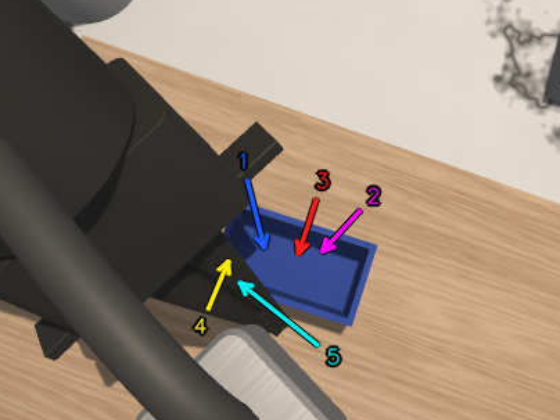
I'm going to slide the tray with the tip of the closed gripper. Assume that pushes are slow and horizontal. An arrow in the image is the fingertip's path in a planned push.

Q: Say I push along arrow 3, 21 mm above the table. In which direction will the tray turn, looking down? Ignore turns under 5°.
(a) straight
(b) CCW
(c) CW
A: a
